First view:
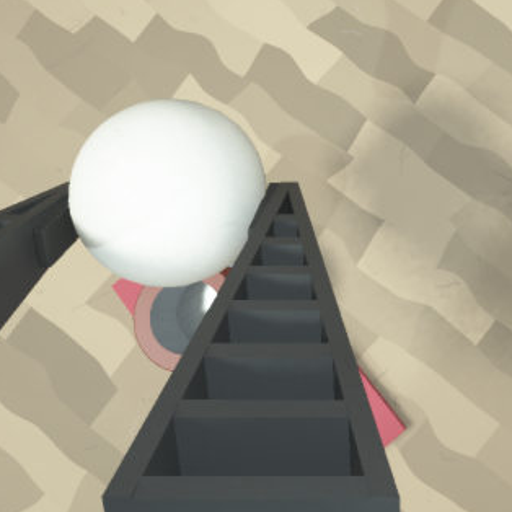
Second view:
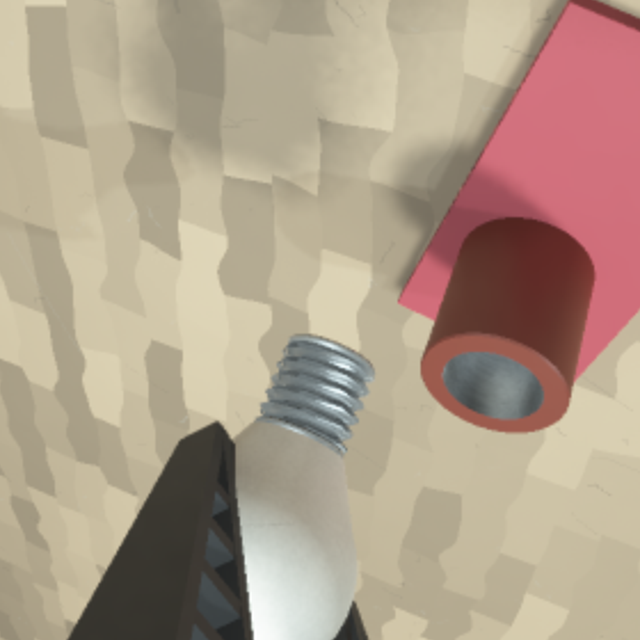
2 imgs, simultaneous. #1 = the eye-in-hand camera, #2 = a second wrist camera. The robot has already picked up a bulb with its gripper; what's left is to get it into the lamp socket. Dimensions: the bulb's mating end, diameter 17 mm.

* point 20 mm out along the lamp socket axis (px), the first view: (151, 323)
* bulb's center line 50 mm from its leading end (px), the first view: (127, 168)
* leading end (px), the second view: (332, 354)
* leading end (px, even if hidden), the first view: (270, 244)
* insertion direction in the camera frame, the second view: [0.39, -0.63, 0.67]
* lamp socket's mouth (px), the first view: (185, 316)
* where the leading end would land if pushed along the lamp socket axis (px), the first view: (281, 245)
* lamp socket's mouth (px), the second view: (492, 386)
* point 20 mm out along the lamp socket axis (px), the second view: (467, 476)
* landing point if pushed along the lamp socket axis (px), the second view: (350, 311)
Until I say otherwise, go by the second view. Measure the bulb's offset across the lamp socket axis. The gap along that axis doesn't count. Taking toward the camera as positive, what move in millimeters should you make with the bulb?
-5.9 mm
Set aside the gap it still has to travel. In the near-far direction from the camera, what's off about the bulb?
It's too near the camera.
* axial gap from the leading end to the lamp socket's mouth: 10.6 mm
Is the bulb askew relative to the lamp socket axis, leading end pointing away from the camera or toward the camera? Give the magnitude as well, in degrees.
toward, 20°
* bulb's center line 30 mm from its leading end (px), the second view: (268, 516)
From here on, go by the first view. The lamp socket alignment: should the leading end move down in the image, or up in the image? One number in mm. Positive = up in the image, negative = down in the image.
-15.0
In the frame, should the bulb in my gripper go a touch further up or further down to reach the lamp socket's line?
down
